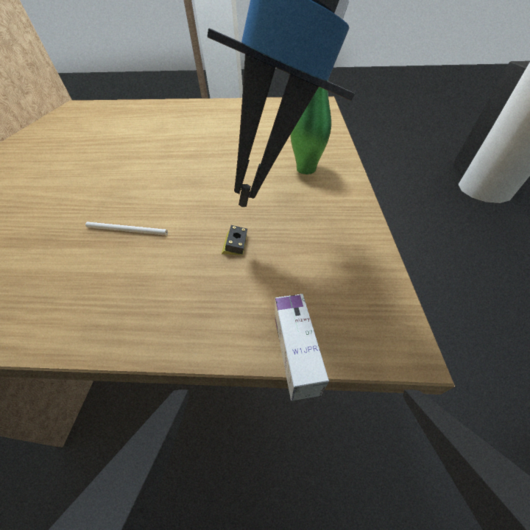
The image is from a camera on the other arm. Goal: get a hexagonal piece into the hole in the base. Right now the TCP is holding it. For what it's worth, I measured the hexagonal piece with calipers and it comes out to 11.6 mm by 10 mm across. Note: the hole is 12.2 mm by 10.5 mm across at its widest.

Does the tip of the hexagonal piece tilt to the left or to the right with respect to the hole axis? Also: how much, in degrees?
0°
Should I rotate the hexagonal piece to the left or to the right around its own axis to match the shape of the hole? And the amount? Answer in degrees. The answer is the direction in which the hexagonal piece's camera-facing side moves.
Can't tell exactly from this view: somewhere between 27° left and 12° right. A closer look or another angle would help.
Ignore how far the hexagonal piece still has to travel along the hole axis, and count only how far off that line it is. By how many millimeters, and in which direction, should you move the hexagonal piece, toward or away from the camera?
3.7 mm toward the camera
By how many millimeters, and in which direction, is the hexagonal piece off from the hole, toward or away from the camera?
3.7 mm away from the camera
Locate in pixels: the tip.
(242, 204)
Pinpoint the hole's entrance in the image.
(236, 235)
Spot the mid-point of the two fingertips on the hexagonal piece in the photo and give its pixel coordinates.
(244, 193)
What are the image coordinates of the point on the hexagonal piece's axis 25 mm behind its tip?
(246, 187)
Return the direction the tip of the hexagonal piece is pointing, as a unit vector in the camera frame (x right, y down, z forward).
[-0.22, 0.62, 0.75]
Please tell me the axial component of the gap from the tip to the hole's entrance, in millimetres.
48.3 mm
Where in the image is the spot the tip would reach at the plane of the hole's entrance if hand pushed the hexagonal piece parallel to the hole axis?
(237, 233)
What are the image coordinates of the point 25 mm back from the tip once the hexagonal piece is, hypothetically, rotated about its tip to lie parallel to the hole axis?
(246, 187)
